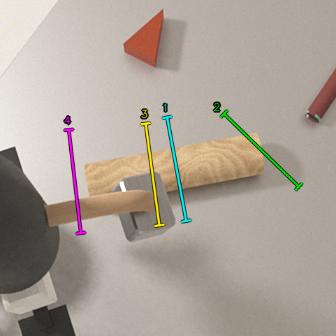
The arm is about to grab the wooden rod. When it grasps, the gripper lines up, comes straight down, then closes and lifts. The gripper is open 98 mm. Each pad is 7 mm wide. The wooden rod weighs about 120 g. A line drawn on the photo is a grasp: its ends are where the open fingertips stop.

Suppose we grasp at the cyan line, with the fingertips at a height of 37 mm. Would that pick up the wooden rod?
No
